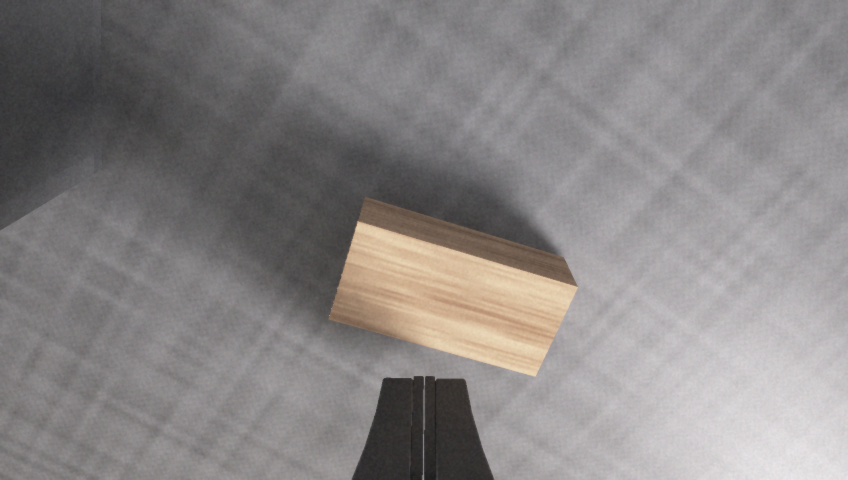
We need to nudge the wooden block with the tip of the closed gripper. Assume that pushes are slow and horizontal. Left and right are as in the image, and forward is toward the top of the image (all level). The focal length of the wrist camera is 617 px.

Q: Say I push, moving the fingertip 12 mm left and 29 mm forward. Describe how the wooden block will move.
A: It slides, and turns clockwise by about 30° (seen from above).

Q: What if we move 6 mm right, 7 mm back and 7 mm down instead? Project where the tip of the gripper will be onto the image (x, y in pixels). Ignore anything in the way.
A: (448, 402)
